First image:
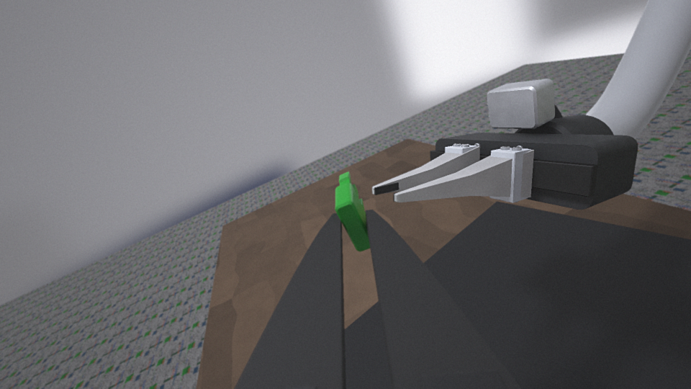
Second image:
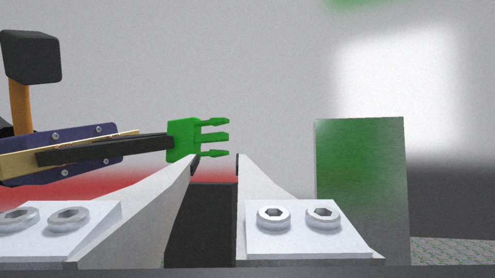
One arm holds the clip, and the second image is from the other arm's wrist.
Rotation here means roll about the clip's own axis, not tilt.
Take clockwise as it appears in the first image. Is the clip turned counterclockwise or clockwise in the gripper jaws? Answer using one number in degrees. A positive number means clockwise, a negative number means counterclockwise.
-18

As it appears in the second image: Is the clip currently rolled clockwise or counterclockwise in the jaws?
clockwise

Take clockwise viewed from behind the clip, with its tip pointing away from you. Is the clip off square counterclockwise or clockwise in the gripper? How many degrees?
counterclockwise, 18°

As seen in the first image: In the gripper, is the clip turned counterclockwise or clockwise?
counterclockwise

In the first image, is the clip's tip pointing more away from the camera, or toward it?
away
